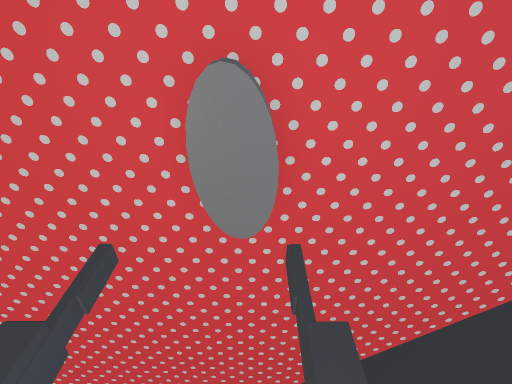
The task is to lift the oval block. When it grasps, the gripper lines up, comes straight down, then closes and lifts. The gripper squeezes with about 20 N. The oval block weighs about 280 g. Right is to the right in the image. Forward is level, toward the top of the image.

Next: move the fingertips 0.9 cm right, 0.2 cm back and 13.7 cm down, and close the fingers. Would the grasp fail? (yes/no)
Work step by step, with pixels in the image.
Open fingertips: (186, 152) and (282, 152)
Their height above the table: 0.9 cm
Way in: clear.
The fingers overlap it by 1.6 cm from their tips.
Width at the pads: 8.5 cm
Once gripped, the pads press on it head-on.
Weight: about 280 g
Center of mass: (234, 161), 0.8 cm horizontally from the middle of where it's gripped
The pads can hold that.
Answer: no

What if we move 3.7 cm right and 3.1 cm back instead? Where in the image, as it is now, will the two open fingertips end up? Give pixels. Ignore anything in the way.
(188, 287) and (341, 287)

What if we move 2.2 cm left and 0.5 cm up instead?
(71, 258) and (246, 258)
